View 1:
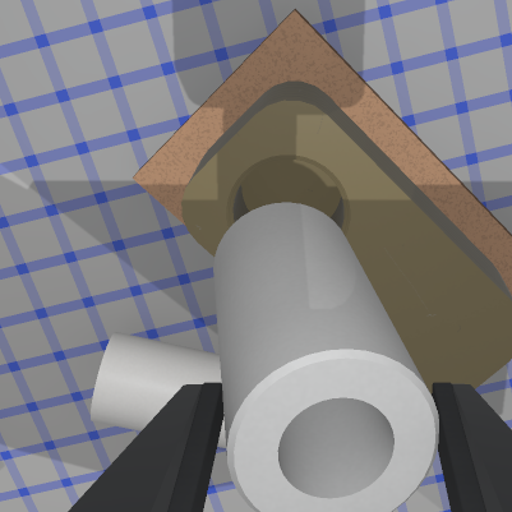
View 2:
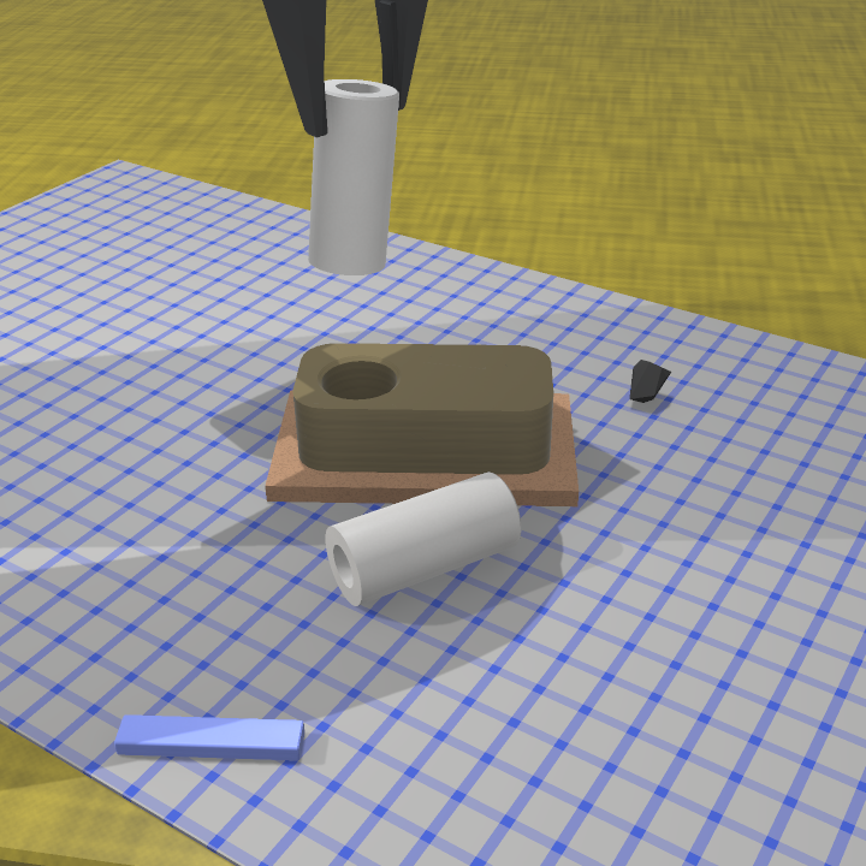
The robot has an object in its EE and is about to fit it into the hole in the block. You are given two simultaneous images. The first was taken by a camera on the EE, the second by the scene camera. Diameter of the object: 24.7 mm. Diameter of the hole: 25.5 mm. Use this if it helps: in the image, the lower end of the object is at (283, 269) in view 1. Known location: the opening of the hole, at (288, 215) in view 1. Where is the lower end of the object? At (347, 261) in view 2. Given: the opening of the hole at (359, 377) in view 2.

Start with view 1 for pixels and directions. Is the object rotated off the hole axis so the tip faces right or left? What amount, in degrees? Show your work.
Tip at (283, 269)
50 mm back along its center line: (330, 426)
If it were straight, that would be at (265, 433)
The difference has a component of 63.8 px right
At about 8.44 px/mm, that's 63.8 / 8.44 = 7.6 mm
Its back end leans asin(7.6 / 50) = 9° that way, so its tip points left
Final answer: Left, 9°

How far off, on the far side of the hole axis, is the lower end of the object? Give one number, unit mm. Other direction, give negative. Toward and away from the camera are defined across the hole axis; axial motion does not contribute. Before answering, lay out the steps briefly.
View 1: tip at (283, 269), hole at (288, 215)
View 2: tip at (347, 261), hole at (359, 377)
Let g be the gap along the axis, d the offset away from view 1's camera, and s the offset to the right in view 1
s ≈ 0.3 mm
In view 1 it looks 9.6 mm out along the axis: 0.33 g + 0.95 d = 9.6
In view 2 it looks 37.0 mm out along the axis: 0.85 g - 0.45 d + 0.27 s = 37.0
Solving: g = 41.2 mm, d = -4.2 mm
Final answer: -4.2

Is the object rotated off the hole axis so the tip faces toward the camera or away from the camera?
Away
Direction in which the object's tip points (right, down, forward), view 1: [-0.17, -0.35, 0.92]
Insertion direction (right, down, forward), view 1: [-0.02, -0.36, 0.93]
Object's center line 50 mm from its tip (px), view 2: (357, 103)
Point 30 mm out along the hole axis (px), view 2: (354, 297)
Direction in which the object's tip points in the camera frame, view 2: [-0.10, 0.88, 0.47]
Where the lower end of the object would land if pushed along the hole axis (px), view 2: (353, 371)
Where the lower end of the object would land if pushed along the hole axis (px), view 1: (291, 198)
